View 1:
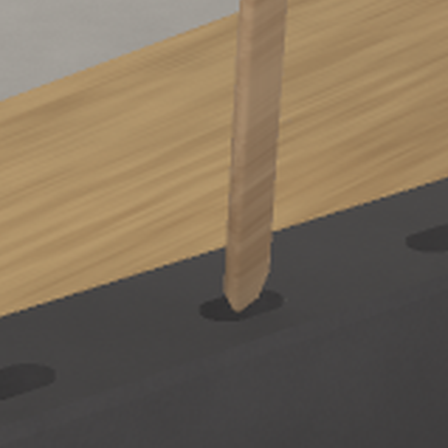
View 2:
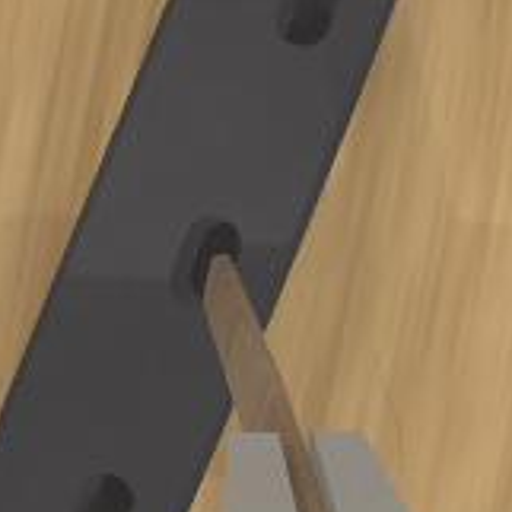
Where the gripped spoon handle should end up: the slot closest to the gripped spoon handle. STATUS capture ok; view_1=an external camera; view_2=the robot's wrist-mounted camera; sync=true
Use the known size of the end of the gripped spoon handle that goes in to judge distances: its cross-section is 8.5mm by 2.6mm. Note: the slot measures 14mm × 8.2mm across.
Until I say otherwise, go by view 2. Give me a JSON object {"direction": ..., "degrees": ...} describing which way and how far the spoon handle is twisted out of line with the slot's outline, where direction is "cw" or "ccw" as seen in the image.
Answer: {"direction": "ccw", "degrees": 9}
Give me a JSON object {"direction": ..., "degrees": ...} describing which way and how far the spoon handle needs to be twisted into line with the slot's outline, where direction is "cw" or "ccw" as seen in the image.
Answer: {"direction": "cw", "degrees": 9}
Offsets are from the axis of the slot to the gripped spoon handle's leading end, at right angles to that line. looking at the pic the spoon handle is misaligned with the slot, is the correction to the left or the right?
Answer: to the left
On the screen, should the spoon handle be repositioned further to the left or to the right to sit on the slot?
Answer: It should be repositioned further to the left.
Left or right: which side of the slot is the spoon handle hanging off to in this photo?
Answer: right
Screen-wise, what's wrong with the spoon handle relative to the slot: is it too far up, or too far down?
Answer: It's too far down on the screen.
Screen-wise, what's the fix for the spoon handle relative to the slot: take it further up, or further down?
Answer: Take it further up on the screen.
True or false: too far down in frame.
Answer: True
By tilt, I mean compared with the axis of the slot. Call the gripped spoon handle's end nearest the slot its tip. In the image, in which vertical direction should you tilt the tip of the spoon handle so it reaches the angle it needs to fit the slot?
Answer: Down
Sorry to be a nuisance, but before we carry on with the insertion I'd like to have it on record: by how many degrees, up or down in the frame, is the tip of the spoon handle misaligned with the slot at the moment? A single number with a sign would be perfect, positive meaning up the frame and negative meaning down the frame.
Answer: +16°
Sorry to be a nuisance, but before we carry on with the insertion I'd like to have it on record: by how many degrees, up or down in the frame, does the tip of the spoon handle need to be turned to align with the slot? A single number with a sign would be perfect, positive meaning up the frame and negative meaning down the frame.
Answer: -16°
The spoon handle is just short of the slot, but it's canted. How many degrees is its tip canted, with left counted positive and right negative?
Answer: +10°
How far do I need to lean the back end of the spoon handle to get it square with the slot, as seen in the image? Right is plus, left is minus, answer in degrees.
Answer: -10°
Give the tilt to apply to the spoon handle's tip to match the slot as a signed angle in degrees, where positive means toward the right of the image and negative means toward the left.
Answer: +10°
